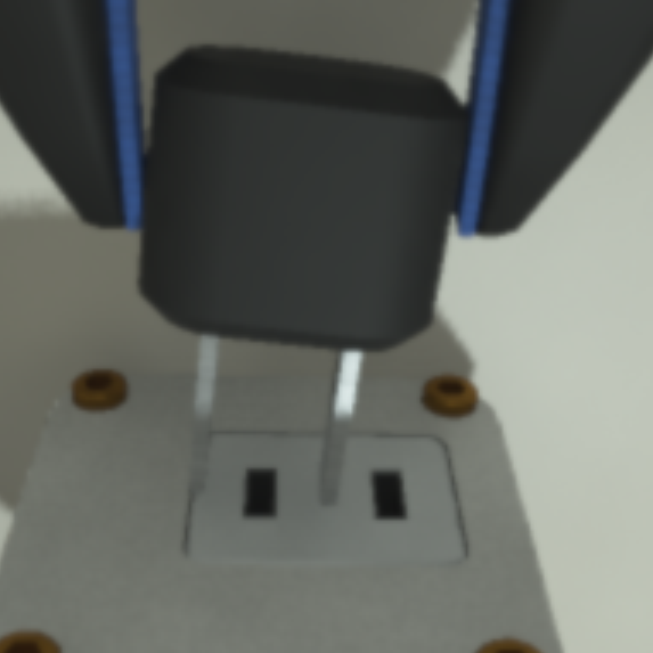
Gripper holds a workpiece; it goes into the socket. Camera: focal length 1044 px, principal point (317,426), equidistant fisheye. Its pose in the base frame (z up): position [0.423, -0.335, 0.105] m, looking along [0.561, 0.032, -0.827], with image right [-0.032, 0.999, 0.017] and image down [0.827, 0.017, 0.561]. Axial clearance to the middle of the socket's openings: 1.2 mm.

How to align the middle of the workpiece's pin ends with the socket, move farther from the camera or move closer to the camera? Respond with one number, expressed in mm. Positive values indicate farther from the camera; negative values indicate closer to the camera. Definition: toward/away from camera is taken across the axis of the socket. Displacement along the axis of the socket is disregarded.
0.4
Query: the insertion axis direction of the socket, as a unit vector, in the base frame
[1.00, 0.00, 0.00]
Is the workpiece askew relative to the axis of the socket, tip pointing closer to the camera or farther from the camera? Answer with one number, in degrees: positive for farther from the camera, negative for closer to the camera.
-7
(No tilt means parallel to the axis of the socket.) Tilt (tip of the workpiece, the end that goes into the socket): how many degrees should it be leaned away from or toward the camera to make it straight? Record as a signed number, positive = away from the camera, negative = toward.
7°
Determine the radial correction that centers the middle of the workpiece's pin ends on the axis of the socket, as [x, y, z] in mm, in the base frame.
[0.0, 6.1, -0.4]
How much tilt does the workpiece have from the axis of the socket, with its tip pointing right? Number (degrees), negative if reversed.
-6
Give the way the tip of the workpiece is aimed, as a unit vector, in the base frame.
[0.99, -0.10, 0.12]
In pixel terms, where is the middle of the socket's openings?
(324,493)
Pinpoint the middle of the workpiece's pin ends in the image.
(262,485)
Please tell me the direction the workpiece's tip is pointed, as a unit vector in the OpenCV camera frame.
[-0.13, 0.88, 0.45]
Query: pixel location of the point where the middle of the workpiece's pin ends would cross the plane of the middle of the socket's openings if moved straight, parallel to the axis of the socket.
(262,494)
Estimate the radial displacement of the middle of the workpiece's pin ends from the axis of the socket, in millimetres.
6.2
